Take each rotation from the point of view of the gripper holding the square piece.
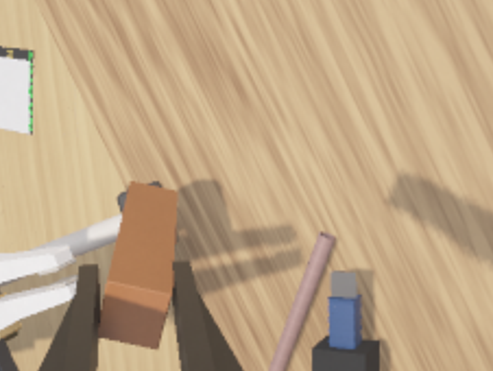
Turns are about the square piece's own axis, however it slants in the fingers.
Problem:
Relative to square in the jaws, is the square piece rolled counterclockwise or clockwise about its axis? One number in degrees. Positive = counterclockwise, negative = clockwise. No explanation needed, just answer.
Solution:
-14
